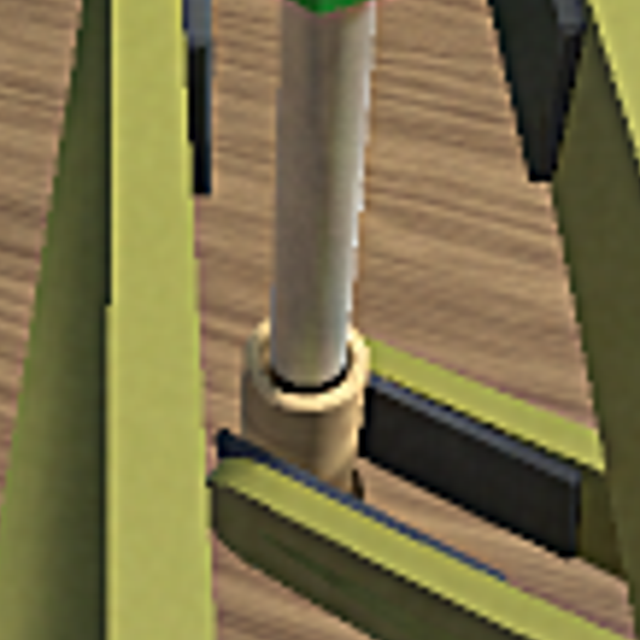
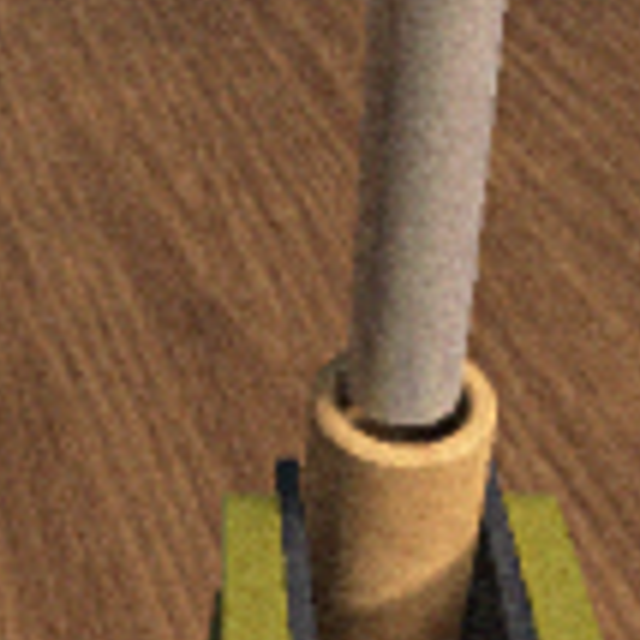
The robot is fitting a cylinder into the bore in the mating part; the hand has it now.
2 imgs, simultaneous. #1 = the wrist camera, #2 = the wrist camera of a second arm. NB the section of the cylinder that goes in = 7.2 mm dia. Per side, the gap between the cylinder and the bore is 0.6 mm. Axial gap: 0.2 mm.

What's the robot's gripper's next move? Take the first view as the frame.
It's lined up and straight, so push it straight in.
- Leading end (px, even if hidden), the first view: (307, 358)
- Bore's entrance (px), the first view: (305, 356)
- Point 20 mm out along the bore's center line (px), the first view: (316, 225)
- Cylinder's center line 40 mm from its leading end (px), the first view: (324, 65)
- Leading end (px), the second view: (401, 397)
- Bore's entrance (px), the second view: (403, 395)
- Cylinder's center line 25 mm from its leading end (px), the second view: (431, 50)
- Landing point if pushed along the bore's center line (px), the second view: (401, 399)
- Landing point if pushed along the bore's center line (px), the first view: (307, 359)
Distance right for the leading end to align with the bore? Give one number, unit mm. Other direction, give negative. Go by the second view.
0
